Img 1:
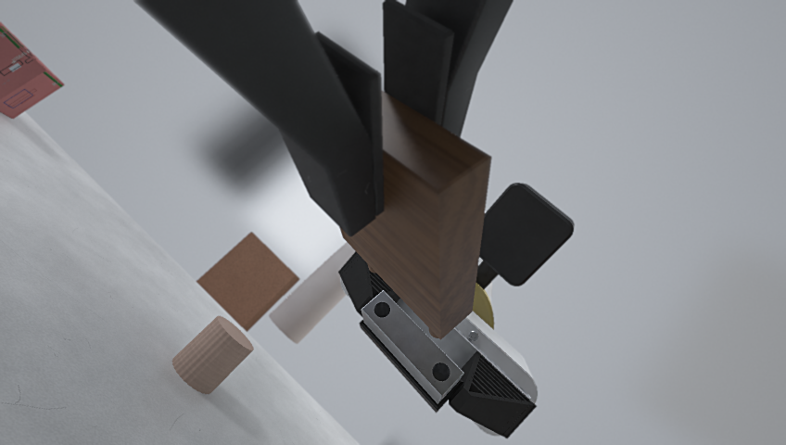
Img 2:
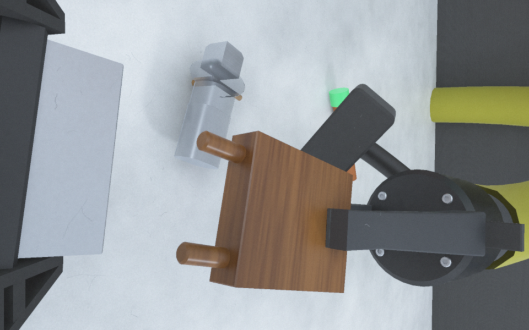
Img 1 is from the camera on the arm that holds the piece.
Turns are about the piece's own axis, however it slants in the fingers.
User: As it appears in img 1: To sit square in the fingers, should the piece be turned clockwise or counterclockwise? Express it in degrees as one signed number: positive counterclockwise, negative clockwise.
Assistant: 3
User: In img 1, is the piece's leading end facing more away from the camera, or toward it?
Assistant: Away
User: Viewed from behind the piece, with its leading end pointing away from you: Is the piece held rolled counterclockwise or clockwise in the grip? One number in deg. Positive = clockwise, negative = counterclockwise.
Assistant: 3
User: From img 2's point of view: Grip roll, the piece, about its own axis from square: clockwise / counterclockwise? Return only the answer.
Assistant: Counterclockwise
